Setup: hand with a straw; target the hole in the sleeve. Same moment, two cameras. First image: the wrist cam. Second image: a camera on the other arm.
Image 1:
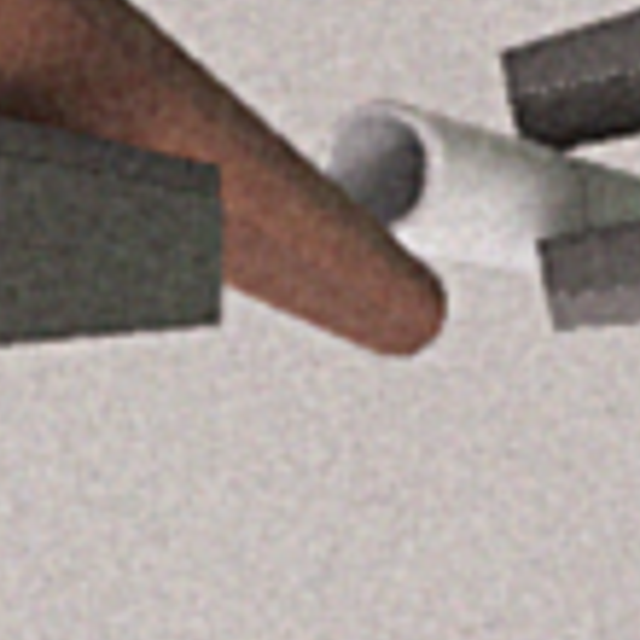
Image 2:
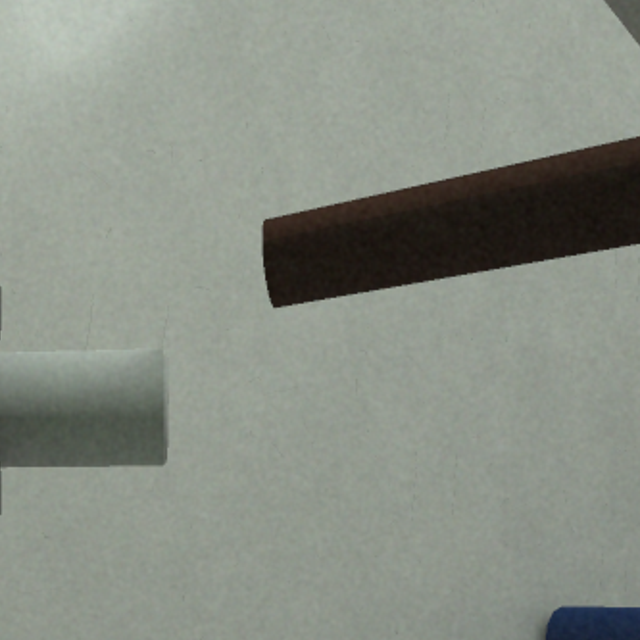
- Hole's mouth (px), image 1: (377, 170)
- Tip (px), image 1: (396, 306)
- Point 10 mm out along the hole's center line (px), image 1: (320, 157)
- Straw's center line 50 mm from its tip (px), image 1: (295, 240)
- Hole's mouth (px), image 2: (166, 408)
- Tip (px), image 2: (270, 264)
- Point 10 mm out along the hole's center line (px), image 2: (264, 406)
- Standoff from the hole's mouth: 10 mm
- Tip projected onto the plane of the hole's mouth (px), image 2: (168, 268)
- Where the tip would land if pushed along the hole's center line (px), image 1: (449, 313)
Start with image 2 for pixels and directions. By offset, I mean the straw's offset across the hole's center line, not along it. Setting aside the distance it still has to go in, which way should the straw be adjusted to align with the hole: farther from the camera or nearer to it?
Farther
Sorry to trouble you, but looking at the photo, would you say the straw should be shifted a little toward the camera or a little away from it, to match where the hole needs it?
away
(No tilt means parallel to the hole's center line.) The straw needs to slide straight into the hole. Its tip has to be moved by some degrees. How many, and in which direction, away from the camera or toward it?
18 degrees, toward the camera.
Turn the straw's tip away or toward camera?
toward
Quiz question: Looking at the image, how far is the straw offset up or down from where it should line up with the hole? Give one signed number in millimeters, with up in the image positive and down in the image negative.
+14 mm
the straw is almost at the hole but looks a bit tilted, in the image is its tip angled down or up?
its tip is angled down.
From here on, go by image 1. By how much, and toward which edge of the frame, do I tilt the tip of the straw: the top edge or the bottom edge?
5° toward the top edge
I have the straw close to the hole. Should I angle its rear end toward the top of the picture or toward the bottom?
Bottom
